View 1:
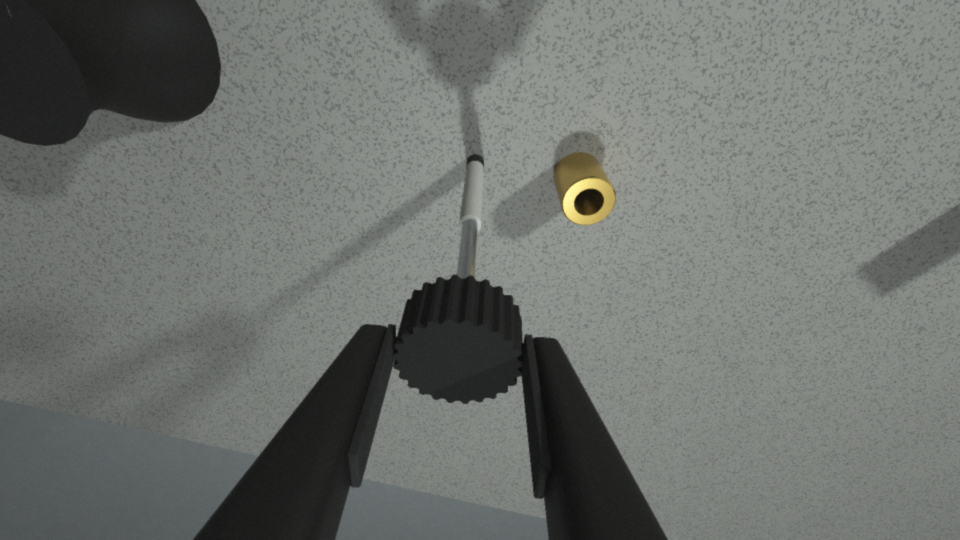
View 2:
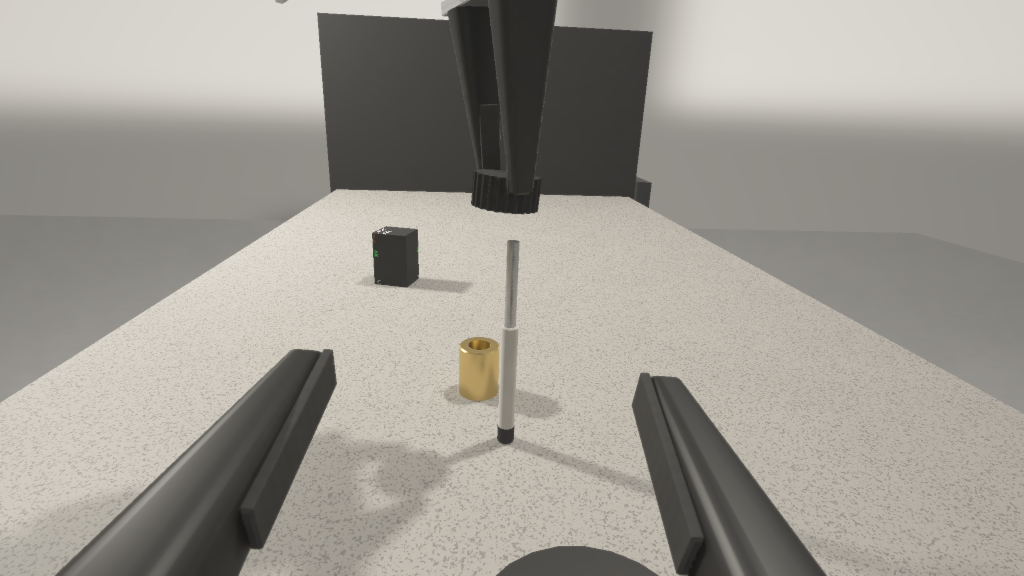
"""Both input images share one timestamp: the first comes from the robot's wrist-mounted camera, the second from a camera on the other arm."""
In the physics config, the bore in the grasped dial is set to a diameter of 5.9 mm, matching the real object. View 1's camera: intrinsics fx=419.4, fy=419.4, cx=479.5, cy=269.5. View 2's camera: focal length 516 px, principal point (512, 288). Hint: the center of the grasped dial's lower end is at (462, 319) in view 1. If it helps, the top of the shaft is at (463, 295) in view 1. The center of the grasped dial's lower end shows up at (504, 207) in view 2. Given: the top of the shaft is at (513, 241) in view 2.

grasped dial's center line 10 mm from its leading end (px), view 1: (459, 350)
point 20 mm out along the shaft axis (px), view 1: (459, 346)
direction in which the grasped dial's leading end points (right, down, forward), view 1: [0.05, -0.63, 0.78]
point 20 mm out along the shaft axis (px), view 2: (515, 197)
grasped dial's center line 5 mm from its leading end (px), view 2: (505, 195)
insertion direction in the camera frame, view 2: [-0.04, 0.94, 0.33]
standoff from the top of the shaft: 15.6 mm
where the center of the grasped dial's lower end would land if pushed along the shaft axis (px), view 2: (503, 241)
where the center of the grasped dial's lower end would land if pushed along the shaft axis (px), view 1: (465, 282)

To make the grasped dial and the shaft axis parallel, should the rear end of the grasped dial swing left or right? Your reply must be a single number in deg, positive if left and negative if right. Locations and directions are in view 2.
4

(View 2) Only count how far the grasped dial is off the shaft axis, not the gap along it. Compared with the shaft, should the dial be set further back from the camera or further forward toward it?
Further back

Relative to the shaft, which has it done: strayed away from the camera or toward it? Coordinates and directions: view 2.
toward

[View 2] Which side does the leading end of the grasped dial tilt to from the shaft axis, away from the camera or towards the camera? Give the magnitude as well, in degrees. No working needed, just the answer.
0°

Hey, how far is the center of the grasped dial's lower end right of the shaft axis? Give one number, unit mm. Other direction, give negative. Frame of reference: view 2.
-4.5

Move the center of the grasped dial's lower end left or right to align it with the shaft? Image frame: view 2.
right
